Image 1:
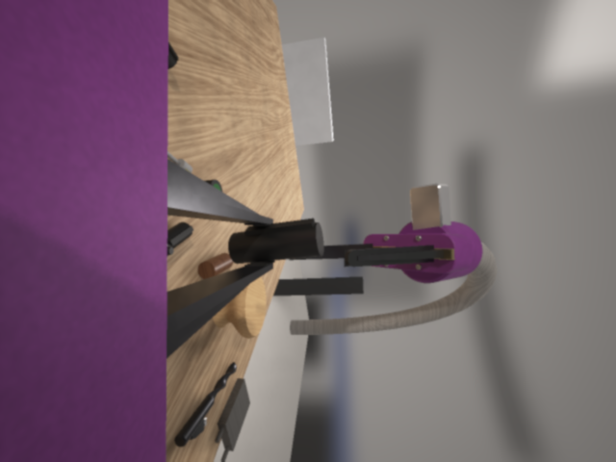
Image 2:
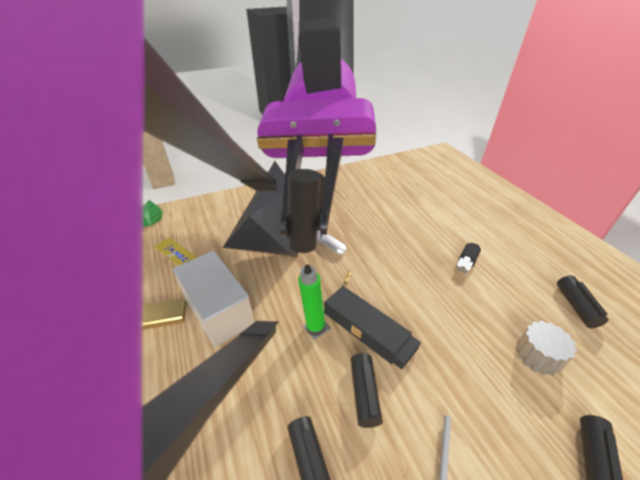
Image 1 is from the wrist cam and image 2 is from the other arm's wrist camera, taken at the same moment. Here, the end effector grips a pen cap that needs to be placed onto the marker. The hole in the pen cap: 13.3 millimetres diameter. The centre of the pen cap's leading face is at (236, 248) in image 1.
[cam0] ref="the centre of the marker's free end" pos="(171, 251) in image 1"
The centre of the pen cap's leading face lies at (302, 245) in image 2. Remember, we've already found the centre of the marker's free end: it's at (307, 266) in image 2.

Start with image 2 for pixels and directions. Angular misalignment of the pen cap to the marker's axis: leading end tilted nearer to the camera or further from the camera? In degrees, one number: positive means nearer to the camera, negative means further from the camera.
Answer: 7

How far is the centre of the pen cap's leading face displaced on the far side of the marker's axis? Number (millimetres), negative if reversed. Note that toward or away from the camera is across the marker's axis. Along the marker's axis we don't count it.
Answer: -9.9

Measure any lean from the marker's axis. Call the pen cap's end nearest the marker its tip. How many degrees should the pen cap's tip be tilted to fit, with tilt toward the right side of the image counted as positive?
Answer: 8°

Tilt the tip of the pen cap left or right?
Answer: Right

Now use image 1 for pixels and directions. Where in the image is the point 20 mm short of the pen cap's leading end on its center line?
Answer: (270, 244)

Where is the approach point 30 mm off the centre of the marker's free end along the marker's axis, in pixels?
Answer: (227, 251)

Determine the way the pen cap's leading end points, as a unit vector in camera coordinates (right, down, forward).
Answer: [-0.96, 0.11, 0.24]

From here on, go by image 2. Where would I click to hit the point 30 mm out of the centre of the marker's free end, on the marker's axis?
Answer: (302, 235)

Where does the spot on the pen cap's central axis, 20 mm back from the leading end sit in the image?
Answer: (303, 217)

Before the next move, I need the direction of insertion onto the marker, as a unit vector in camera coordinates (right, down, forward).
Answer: [0.07, 0.72, 0.69]

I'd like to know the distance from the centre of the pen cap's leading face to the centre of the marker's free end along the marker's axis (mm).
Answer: 30.9

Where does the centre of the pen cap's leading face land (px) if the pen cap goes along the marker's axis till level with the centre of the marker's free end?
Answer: (307, 277)

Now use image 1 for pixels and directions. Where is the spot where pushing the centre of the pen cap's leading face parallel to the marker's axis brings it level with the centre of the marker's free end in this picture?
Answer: (182, 248)

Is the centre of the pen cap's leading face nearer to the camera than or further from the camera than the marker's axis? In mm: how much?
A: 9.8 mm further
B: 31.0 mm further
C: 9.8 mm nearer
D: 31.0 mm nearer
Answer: A

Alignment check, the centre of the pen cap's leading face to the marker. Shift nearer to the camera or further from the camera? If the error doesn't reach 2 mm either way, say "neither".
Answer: Nearer
